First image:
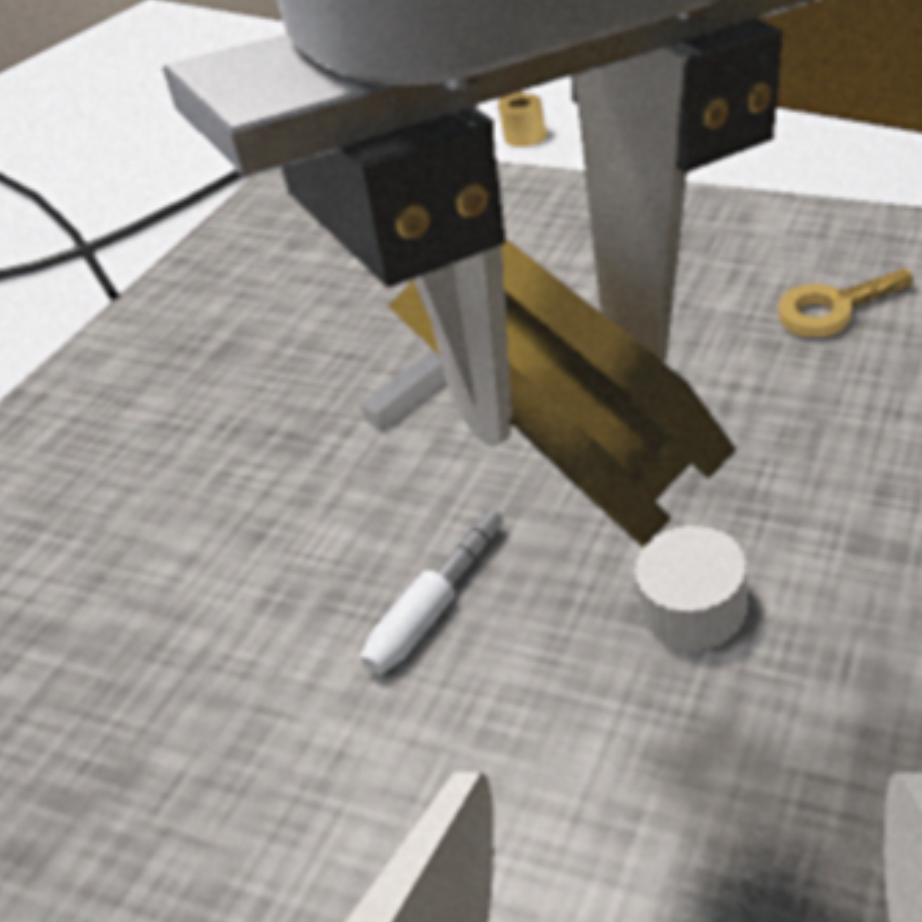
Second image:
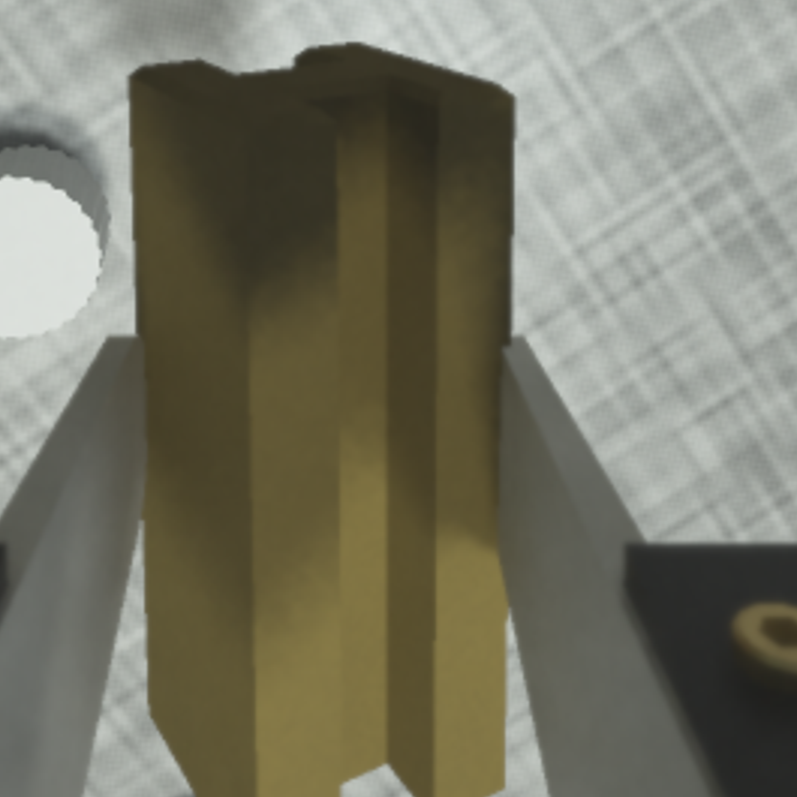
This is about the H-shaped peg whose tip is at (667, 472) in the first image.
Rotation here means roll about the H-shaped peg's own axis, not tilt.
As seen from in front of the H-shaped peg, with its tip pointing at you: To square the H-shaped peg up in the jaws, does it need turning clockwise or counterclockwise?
clockwise
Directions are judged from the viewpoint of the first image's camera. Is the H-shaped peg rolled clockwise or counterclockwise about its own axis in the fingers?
counterclockwise
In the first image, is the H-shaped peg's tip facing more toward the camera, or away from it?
toward
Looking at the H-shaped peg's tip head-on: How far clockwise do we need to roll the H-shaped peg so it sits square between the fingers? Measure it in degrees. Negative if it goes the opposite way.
+29
